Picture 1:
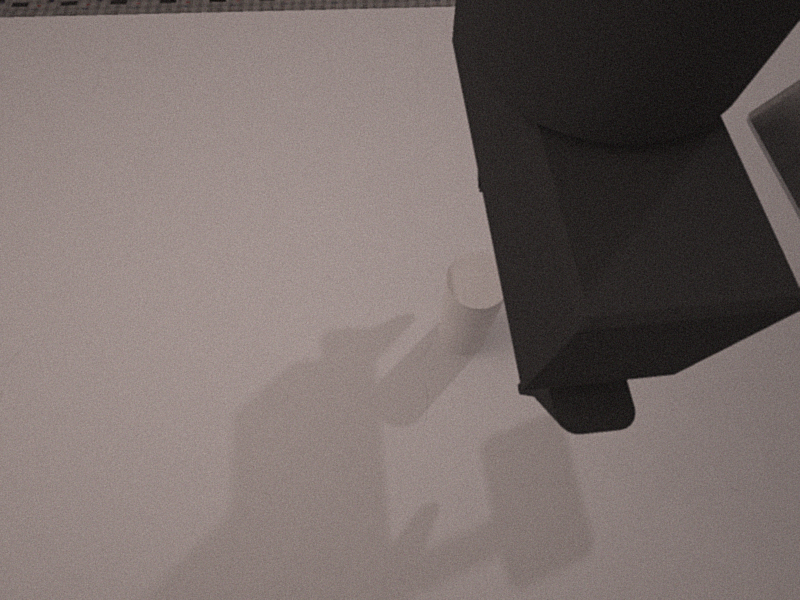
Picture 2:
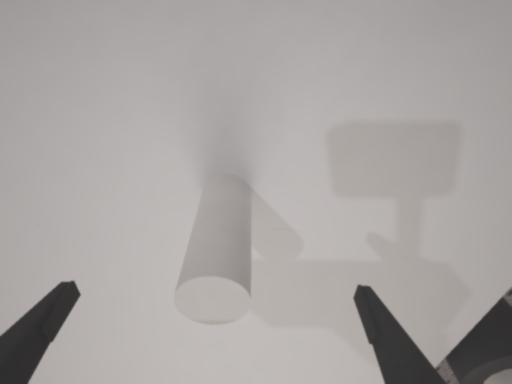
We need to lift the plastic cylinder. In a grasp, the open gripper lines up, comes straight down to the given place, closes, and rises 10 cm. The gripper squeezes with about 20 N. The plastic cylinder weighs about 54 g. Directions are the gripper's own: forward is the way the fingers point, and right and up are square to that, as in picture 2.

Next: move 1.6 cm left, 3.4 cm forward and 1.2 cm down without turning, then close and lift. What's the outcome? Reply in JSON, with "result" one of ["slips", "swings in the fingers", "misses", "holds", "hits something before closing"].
{"result": "holds"}

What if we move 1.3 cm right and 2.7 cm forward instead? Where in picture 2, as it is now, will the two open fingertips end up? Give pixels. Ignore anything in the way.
[139, 238] and [366, 242]

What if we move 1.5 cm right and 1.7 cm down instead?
[130, 316] and [382, 318]
